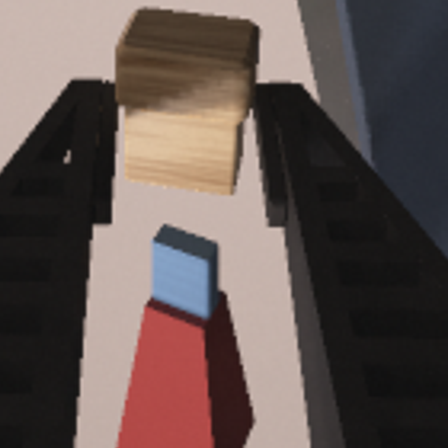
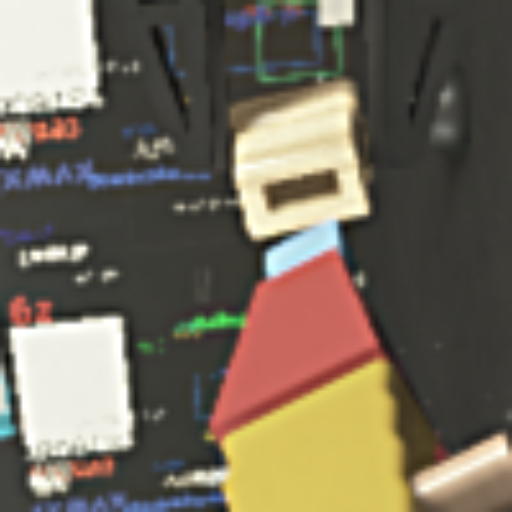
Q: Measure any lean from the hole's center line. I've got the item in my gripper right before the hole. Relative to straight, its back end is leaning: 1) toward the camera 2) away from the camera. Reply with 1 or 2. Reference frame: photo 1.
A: 2

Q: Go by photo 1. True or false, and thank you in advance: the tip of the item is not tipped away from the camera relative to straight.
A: True

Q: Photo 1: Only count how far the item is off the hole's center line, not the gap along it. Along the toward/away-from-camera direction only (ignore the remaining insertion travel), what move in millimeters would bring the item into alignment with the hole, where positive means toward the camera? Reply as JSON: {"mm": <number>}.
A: {"mm": 1.3}

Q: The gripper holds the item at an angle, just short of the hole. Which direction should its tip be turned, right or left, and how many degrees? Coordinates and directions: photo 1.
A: Right, 2 degrees

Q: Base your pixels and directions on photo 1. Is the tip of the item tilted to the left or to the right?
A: The tip is tilted to the left.
